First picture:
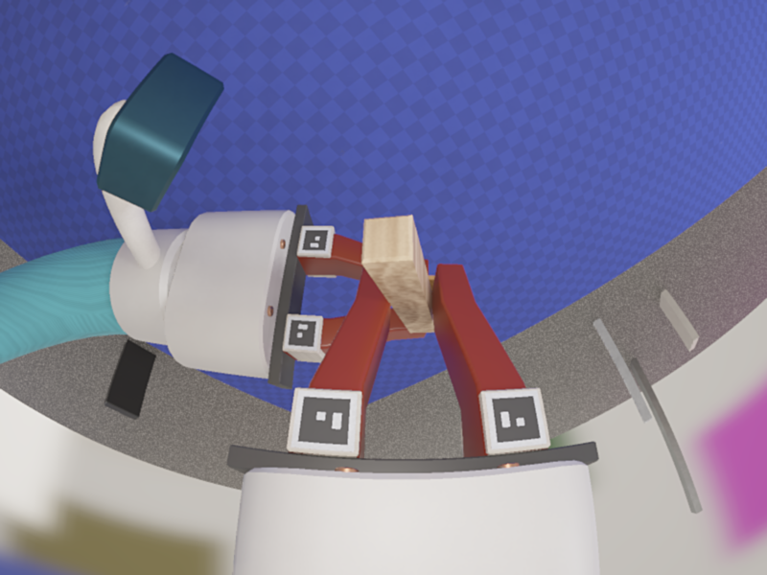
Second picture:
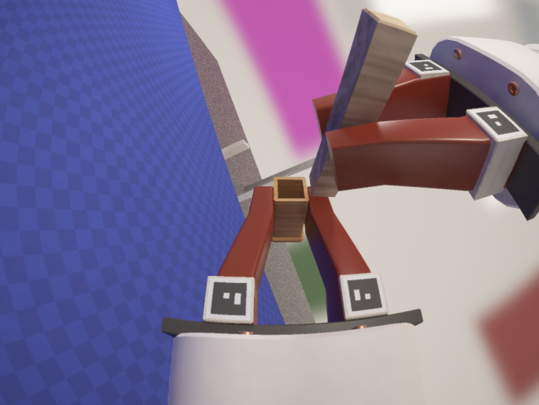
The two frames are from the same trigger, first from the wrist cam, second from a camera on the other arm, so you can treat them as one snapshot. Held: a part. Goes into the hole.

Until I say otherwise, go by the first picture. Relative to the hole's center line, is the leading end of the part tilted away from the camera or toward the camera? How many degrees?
Away, 7°
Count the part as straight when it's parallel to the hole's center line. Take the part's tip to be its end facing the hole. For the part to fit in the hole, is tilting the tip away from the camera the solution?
No
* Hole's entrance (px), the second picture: (290, 188)
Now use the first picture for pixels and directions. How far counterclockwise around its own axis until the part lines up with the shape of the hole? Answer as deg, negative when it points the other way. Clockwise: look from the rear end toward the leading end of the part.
-1
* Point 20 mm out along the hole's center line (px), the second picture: (293, 155)
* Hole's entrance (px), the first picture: (424, 290)
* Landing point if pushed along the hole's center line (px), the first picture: (422, 321)
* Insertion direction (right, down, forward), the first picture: [0.00, 0.38, 0.92]
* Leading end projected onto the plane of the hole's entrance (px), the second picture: (321, 189)
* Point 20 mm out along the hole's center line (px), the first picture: (429, 272)
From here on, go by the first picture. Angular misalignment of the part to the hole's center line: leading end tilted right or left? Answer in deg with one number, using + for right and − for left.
10
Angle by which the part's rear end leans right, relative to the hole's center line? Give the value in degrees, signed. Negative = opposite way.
-10
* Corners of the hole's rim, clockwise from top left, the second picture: (277, 179), (302, 179), (304, 198), (277, 198)
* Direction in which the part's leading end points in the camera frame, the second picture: [-0.06, 0.48, 0.88]
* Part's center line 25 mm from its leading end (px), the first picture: (416, 305)
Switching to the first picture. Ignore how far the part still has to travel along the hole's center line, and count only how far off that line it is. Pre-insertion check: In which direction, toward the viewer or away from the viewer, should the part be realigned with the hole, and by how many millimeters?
Away from the viewer, 14.4 mm
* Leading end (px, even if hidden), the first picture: (423, 320)
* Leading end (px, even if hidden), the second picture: (321, 187)
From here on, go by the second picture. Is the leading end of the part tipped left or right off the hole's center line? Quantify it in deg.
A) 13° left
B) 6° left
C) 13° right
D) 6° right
B
